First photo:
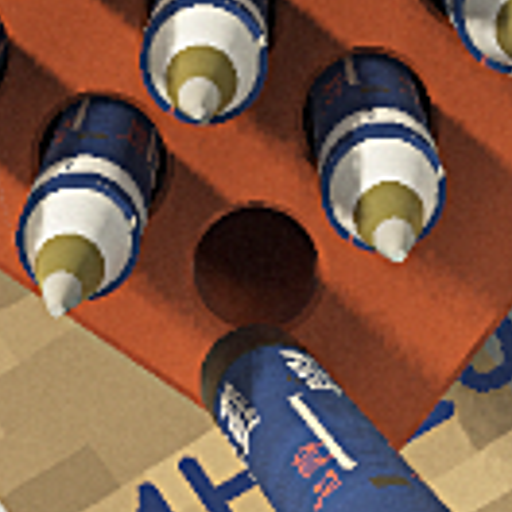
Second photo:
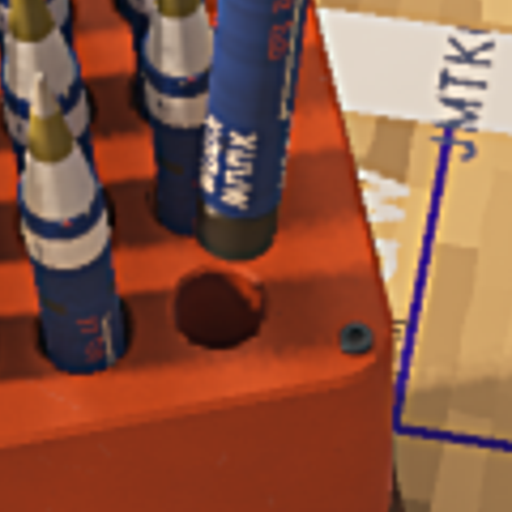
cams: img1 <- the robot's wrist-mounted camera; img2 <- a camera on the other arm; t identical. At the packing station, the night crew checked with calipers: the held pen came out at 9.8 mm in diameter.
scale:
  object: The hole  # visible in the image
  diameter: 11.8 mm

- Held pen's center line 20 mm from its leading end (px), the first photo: (302, 440)
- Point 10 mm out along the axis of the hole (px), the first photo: (256, 297)
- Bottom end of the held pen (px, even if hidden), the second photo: (234, 236)
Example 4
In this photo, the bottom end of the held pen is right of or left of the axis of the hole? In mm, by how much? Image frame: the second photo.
2.7 mm right
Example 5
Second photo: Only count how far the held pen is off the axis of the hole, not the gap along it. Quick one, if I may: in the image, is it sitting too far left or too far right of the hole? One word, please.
right
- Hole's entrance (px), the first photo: (256, 271)
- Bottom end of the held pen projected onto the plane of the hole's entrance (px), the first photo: (254, 315)
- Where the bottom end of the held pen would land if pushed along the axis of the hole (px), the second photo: (241, 327)
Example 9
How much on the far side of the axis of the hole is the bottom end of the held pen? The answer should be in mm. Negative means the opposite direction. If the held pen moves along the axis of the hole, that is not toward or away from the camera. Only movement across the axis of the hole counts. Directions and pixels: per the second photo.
-3.3
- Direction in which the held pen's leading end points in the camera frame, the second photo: [-0.11, 0.69, 0.72]
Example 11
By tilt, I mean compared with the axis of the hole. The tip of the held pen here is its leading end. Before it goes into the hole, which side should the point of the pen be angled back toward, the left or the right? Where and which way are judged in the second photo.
It should be angled back toward the right.
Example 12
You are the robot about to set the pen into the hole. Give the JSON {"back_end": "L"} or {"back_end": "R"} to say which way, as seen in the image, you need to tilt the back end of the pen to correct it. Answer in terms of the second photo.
{"back_end": "L"}
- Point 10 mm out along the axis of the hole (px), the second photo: (214, 265)
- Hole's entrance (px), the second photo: (218, 306)
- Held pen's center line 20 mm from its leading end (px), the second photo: (248, 120)
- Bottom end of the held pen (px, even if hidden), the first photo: (253, 376)
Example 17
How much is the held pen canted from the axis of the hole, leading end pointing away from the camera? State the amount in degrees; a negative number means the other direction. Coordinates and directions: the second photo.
-8.4
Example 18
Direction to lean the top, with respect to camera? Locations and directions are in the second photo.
Toward the camera.
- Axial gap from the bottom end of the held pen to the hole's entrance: 21.2 mm
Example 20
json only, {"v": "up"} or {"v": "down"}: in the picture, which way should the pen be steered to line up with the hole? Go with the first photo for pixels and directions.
{"v": "up"}
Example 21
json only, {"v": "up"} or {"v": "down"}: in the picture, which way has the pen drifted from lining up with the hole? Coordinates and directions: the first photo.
{"v": "down"}
